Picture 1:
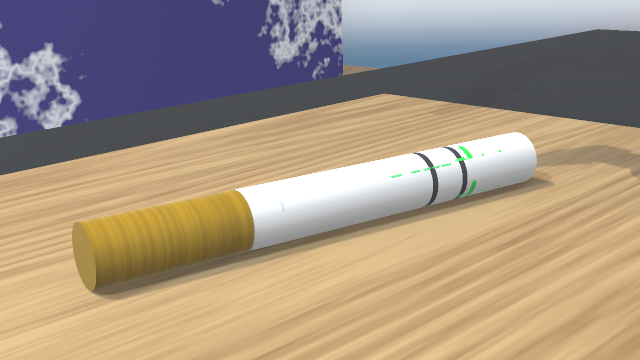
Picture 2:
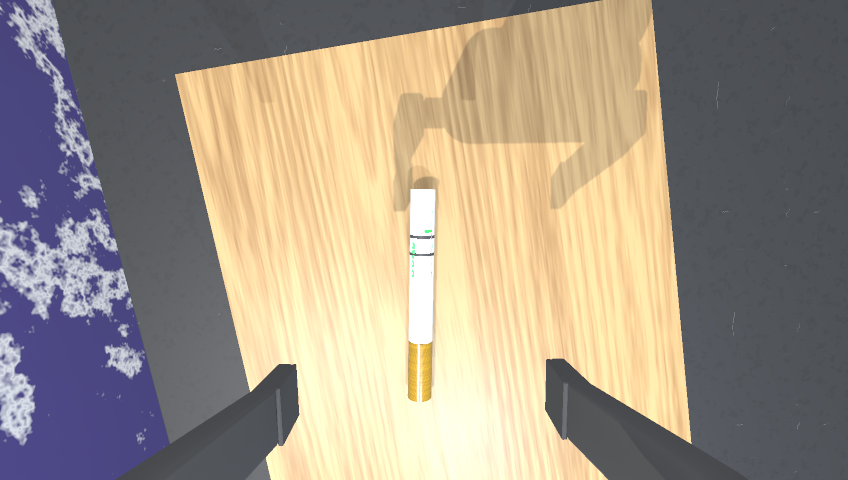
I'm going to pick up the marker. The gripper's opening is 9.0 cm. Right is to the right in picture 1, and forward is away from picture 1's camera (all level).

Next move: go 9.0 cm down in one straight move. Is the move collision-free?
Yes.
